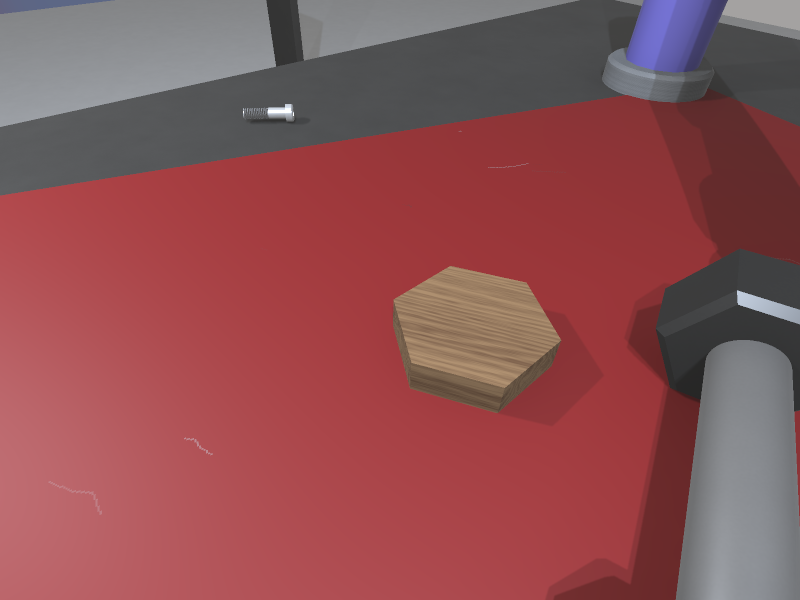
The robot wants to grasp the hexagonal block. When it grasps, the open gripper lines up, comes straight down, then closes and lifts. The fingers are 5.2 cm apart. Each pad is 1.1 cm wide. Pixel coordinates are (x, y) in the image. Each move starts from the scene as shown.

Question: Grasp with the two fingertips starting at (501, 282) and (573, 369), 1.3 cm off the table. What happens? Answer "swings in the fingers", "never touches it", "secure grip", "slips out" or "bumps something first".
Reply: bumps something first

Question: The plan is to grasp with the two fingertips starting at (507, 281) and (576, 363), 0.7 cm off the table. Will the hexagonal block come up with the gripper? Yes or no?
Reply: No
